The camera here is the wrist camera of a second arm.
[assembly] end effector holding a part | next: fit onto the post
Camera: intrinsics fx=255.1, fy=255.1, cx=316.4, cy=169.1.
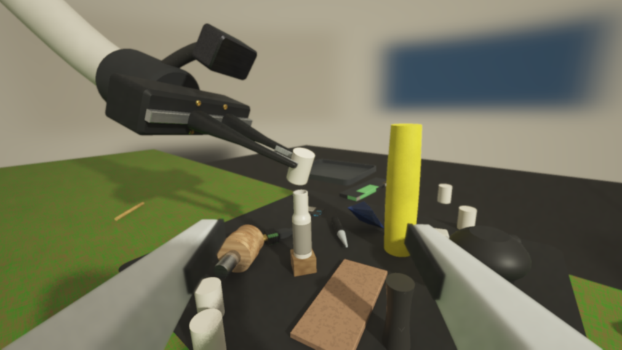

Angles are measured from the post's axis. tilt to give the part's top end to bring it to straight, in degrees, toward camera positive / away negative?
-15°

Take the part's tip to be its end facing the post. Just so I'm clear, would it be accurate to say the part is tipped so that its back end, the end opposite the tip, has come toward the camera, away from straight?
Yes

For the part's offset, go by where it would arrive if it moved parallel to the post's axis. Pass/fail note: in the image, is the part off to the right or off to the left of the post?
Off to the left

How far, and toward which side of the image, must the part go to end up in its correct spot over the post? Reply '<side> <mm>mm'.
right 3mm

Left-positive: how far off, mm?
3 mm

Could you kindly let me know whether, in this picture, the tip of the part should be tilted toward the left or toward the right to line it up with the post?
The tip should be tilted toward the right.

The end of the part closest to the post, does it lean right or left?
It leans left.
